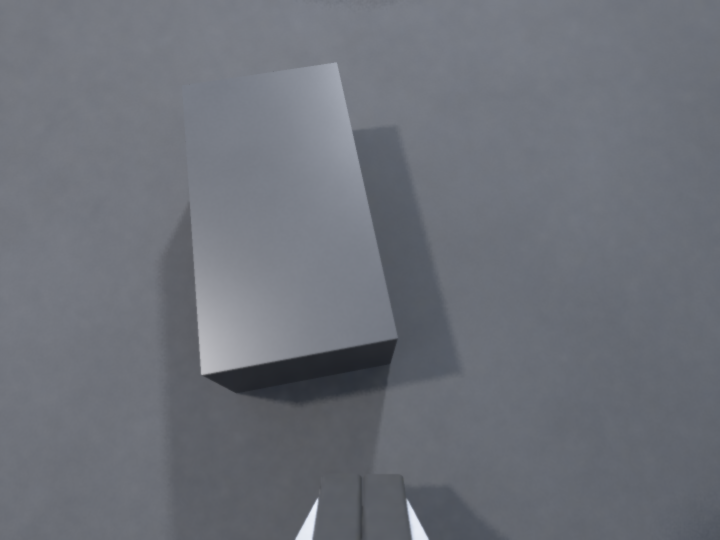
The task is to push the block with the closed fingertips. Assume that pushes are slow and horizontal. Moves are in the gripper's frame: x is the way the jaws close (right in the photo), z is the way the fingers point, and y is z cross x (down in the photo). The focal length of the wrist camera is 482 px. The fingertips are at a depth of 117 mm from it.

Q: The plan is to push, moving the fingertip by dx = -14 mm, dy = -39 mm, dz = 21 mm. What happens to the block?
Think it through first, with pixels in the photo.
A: The push goes from (362, 490) to (314, 313).
In the photo, it goes mostly up.
The center of mass is at (287, 225). Projected to the push's height, it's at (284, 218).
The push's line passes through the center of mass.
Pushing up, through the center of mass, slides it with almost no turn.
Answer: It slides along with almost no turn.
